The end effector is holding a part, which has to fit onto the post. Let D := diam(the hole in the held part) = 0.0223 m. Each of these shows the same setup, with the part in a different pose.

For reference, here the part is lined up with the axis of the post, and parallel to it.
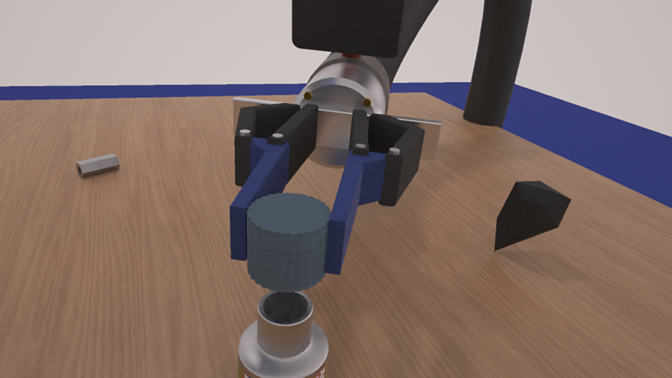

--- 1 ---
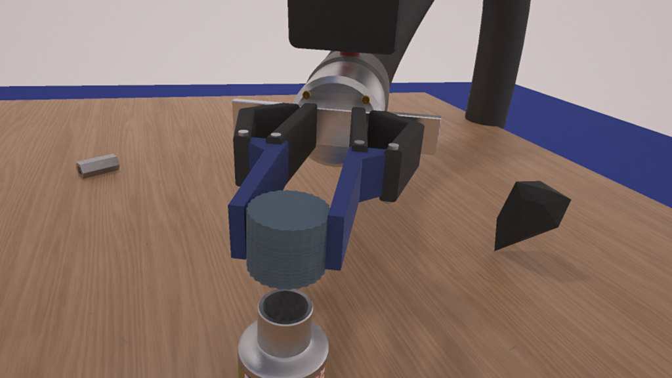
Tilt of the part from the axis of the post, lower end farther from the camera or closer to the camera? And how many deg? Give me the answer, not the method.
0°

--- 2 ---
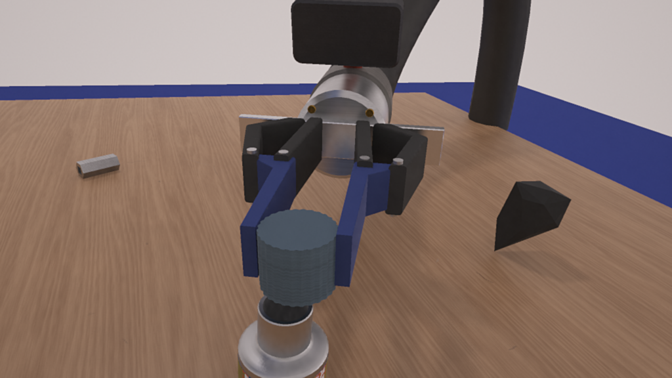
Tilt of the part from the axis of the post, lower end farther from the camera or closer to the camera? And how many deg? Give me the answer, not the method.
closer, 1°

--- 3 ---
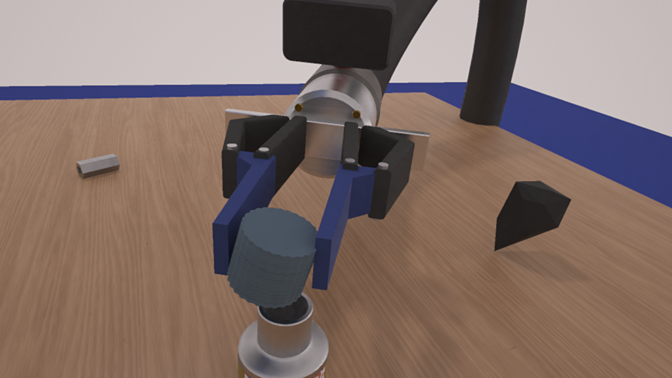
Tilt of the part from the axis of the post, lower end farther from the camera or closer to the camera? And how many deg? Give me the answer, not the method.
farther, 3°

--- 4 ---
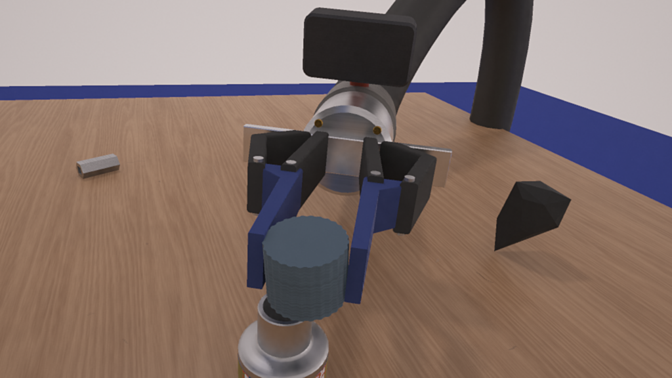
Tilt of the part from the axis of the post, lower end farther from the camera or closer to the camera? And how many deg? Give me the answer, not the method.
farther, 4°

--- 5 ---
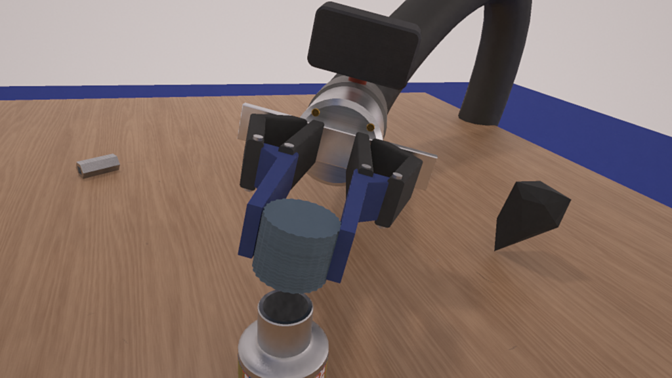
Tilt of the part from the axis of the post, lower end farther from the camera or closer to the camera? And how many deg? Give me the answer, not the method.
closer, 2°

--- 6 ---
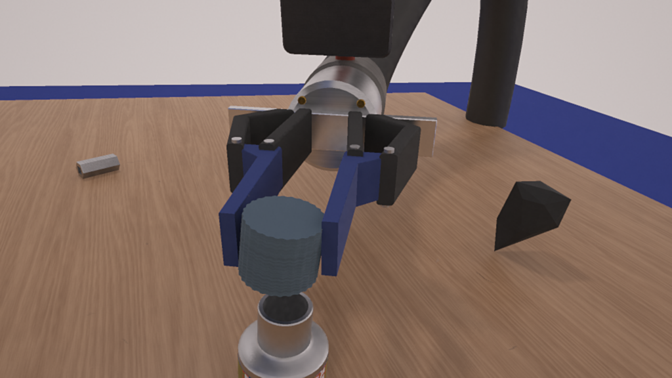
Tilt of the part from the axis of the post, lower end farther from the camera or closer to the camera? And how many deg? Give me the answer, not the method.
farther, 1°

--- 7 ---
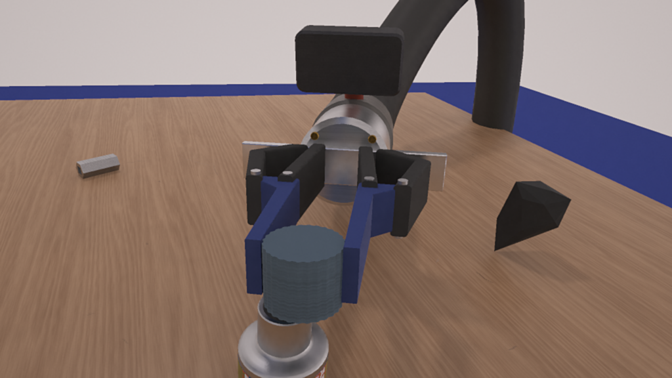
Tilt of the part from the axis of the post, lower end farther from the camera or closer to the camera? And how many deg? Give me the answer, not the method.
closer, 6°
